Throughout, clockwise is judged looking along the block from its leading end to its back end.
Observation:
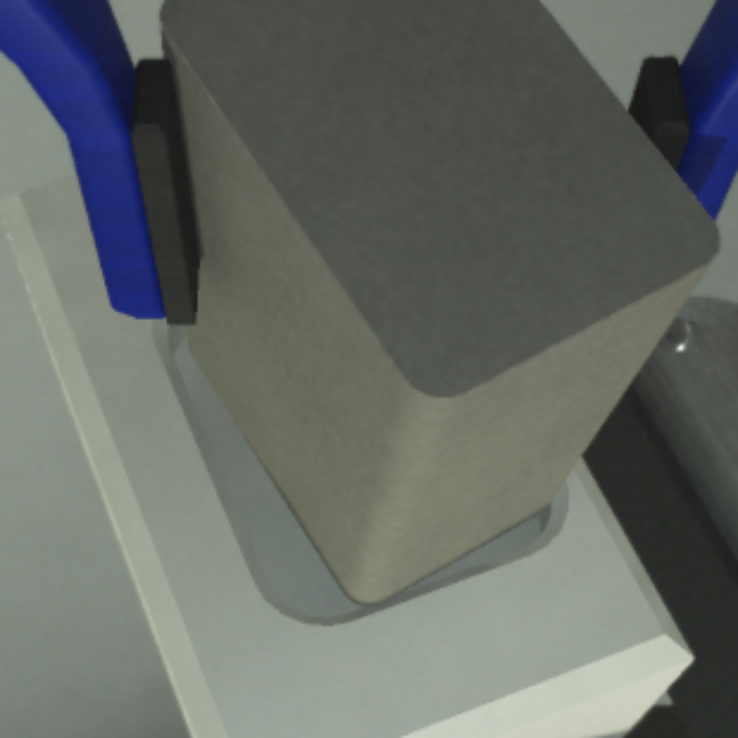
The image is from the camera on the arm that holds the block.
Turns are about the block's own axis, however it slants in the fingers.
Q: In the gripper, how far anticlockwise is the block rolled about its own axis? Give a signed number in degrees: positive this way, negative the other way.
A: -31

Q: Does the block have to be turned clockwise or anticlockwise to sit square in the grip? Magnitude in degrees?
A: Anticlockwise, 31°
